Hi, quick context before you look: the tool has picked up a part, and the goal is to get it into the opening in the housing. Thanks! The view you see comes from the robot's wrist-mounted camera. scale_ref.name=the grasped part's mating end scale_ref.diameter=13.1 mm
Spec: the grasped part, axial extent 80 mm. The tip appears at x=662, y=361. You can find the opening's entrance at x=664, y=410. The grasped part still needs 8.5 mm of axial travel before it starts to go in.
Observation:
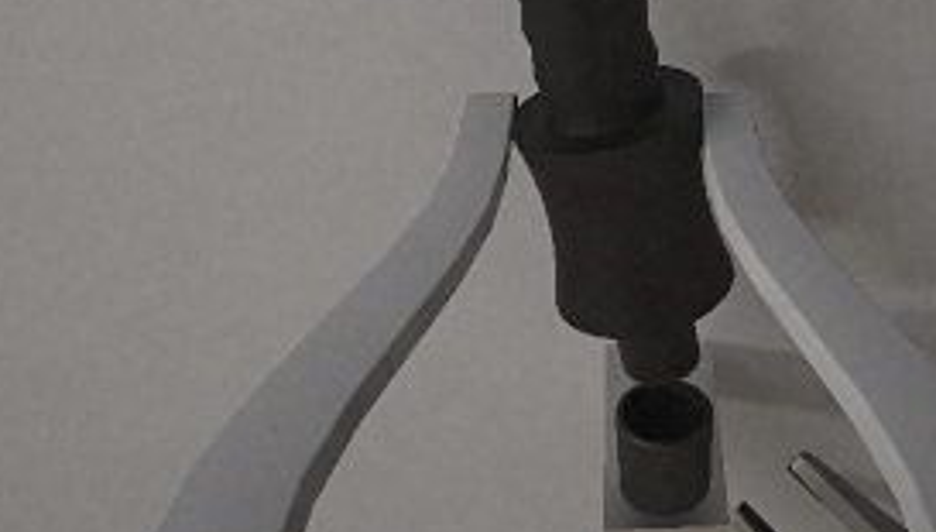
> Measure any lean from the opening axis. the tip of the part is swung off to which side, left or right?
right

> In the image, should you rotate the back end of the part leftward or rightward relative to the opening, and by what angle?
Rightward, 9°

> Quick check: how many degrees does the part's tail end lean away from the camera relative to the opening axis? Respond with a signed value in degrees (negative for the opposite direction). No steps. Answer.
5

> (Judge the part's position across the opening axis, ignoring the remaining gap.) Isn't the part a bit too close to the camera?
No

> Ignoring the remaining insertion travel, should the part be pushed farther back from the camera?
No.

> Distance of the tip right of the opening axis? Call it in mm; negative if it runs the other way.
0

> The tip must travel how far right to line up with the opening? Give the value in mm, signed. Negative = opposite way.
0

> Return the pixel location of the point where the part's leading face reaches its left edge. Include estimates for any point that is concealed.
x=625, y=366

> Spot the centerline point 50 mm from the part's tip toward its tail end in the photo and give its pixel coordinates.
x=602, y=92

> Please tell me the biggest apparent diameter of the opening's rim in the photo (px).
83 px

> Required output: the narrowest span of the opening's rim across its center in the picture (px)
59 px

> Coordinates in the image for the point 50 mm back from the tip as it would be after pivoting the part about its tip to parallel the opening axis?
x=659, y=102

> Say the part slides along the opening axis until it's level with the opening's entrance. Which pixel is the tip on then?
x=662, y=396
